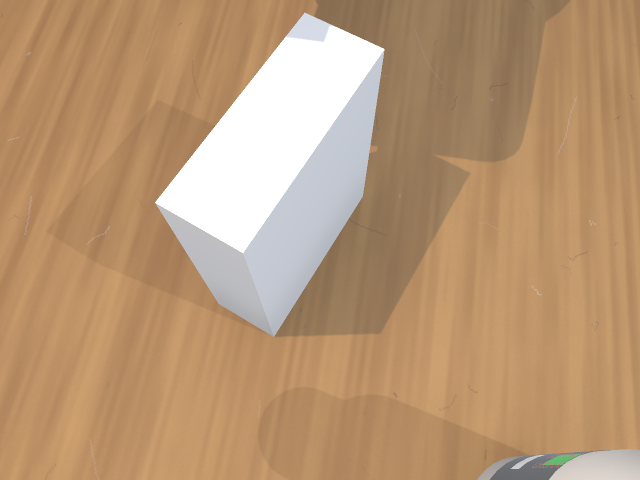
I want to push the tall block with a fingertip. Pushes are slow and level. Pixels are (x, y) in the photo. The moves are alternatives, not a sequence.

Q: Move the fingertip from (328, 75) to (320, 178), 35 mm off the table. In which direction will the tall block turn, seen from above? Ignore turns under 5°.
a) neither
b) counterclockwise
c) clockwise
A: c

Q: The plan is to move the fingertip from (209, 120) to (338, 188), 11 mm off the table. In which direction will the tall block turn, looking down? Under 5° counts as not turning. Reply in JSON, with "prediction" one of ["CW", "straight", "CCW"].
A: {"prediction": "CW"}

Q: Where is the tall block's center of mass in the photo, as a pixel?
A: (287, 198)
